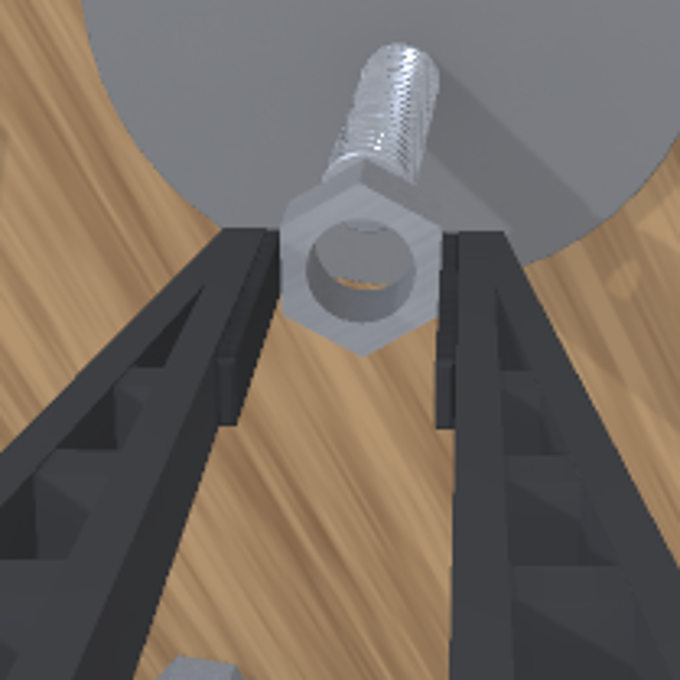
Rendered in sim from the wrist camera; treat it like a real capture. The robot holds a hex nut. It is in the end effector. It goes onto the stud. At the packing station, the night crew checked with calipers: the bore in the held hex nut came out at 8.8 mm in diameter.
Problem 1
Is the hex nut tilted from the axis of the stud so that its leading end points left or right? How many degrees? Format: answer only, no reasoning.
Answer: 2 degrees left
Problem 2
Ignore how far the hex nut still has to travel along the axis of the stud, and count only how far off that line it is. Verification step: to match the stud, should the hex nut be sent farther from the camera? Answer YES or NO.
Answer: NO
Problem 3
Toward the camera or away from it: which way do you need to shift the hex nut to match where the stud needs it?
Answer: Toward
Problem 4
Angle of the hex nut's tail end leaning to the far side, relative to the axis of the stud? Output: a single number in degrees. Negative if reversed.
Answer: -10
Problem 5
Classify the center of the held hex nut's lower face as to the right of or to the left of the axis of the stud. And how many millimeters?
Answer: 1 mm right
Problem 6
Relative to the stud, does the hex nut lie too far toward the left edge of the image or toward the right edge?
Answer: It lies too far toward the right edge.
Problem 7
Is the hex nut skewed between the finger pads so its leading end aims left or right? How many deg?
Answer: 0 degrees
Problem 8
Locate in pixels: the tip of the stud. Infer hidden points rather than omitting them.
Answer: (365, 193)
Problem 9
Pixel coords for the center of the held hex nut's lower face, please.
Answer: (366, 241)
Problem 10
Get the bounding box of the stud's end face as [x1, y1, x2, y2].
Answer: [321, 153, 410, 233]
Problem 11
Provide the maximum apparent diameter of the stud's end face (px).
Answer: 90
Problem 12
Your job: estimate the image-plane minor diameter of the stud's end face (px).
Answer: 79
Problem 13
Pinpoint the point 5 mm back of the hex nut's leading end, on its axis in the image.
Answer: (362, 262)
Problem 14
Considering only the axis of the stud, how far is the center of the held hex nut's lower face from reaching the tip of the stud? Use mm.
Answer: 1 mm
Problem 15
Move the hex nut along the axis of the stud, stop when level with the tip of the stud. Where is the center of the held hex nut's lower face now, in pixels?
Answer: (369, 233)
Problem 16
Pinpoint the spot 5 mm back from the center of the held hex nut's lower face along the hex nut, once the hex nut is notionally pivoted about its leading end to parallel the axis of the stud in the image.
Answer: (358, 271)
